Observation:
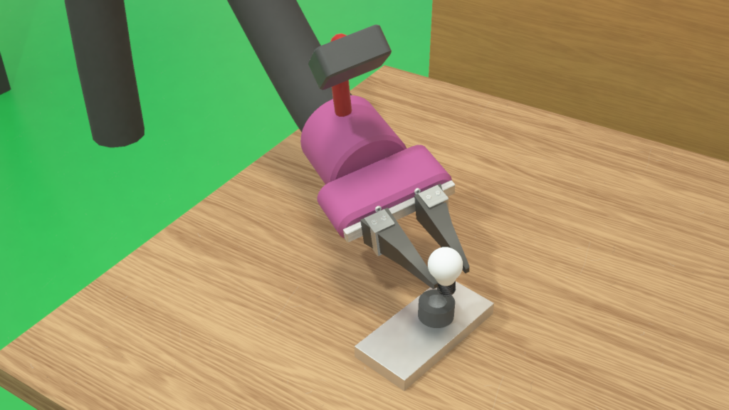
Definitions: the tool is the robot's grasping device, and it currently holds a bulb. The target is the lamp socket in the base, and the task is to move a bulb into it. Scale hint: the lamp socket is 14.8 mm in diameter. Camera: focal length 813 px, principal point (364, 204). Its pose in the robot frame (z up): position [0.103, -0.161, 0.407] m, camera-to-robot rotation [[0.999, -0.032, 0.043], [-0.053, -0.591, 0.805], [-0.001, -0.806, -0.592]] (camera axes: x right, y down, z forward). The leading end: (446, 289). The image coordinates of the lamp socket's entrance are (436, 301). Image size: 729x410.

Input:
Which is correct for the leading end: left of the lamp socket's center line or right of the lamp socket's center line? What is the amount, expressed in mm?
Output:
6.5 mm right
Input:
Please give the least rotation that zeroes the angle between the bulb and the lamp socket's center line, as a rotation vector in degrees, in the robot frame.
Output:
[-11, 6, 0]
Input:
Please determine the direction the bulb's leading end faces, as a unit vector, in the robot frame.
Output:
[0.11, 0.19, -0.98]
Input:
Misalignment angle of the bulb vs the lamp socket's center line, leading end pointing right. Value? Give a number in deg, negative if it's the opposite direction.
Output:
4
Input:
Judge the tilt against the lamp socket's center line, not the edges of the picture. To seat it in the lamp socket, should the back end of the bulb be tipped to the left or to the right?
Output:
right
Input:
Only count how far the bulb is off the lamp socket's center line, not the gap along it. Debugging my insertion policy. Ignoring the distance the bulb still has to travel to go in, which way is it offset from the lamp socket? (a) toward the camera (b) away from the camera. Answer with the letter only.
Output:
a
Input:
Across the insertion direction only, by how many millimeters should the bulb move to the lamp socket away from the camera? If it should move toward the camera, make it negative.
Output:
+11.0 mm
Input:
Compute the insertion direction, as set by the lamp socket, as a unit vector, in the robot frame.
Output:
[0.00, 0.00, -1.00]
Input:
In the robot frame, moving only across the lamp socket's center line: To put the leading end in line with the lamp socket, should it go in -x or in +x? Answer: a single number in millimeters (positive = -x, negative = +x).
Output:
4.4
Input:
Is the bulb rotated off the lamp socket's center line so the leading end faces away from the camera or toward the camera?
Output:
Away
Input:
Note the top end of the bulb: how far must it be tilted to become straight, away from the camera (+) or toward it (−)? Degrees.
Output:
12°
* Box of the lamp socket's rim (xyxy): [427, 294, 446, 307]
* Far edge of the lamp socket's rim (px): (437, 294)
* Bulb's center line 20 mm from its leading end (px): (445, 272)
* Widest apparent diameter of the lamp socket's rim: 19 px
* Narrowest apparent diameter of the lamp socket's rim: 13 px
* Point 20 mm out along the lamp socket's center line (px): (438, 281)
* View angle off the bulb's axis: 36°
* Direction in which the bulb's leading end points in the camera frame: [0.10, 0.67, 0.73]
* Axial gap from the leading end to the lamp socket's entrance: 22.6 mm
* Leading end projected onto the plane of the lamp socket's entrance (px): (444, 311)
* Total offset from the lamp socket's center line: 12.8 mm
